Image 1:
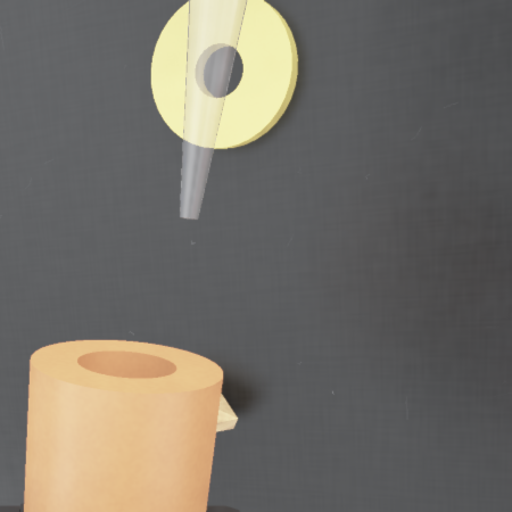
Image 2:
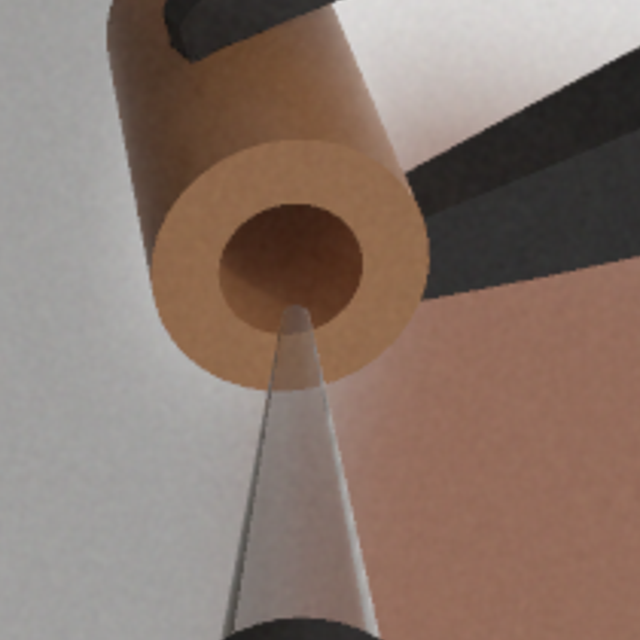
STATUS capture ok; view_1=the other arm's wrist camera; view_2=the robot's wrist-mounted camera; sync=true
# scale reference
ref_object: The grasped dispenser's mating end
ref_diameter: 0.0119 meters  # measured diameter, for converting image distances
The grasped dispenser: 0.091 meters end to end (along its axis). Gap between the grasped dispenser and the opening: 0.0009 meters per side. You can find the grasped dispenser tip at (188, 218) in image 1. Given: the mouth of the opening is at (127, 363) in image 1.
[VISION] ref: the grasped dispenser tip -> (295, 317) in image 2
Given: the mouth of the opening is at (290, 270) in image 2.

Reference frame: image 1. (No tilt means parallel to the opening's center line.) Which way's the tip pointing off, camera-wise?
Toward the camera.
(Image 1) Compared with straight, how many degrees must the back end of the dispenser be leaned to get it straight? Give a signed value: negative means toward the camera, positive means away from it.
-8°
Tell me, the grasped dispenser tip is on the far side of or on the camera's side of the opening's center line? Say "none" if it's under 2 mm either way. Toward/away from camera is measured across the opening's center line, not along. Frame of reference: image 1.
none
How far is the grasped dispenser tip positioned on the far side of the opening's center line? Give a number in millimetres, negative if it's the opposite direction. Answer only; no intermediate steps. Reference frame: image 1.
1.4
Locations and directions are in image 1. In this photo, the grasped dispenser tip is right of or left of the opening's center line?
right
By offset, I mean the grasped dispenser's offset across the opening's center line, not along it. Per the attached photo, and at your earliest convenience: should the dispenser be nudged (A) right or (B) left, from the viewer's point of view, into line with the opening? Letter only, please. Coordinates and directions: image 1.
B
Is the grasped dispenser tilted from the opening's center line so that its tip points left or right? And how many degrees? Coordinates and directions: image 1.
2° left
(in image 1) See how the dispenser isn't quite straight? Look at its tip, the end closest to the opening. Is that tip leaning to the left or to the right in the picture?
Left
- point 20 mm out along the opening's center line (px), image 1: (139, 213)
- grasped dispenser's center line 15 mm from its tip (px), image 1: (205, 96)
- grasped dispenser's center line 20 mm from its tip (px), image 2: (297, 442)
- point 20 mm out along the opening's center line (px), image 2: (323, 379)
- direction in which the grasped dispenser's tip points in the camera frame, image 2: [0.00, -0.59, 0.81]
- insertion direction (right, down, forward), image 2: [-0.13, -0.59, 0.79]
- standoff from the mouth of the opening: 19.7 mm
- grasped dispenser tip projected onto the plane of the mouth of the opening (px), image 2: (264, 213)
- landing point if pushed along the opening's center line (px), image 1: (173, 365)
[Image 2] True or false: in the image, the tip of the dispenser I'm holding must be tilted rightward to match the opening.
False
